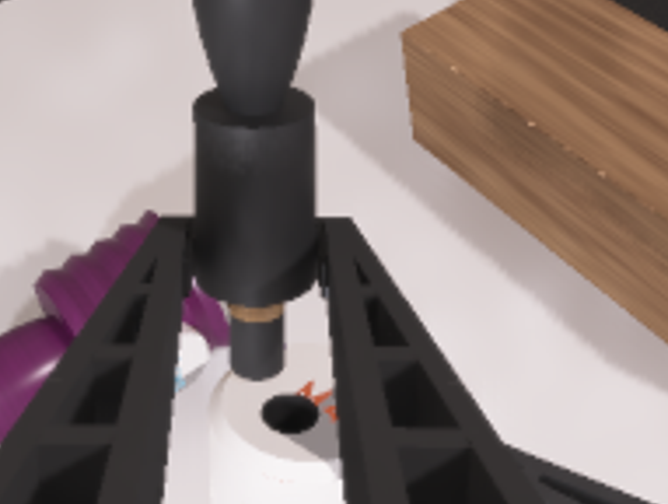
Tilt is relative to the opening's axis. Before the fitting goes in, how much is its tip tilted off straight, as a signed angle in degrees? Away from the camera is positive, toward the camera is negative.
-7°
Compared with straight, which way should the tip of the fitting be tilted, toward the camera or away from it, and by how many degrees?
Away from the camera, 7°
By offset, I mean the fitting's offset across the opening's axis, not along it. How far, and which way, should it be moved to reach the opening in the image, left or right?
5.0 mm right
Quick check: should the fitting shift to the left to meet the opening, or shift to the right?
It should shift to the right.
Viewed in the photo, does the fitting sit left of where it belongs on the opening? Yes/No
Yes
